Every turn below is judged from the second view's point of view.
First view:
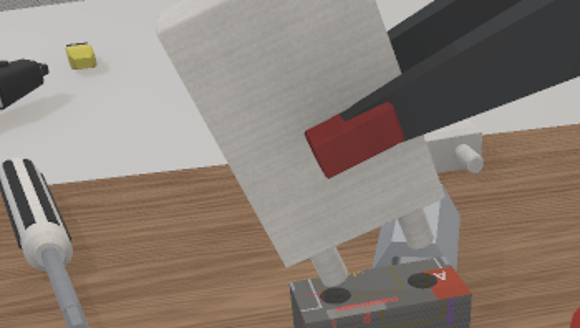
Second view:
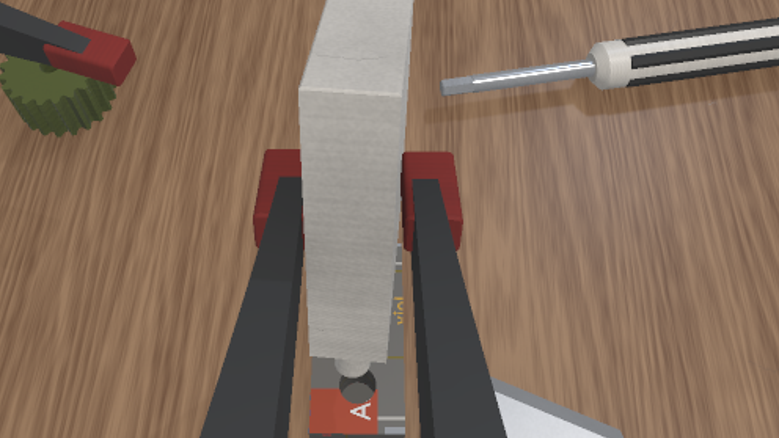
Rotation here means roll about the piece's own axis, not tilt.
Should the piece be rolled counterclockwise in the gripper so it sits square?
Yes
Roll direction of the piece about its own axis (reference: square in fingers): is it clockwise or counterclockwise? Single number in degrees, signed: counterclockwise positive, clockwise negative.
-5
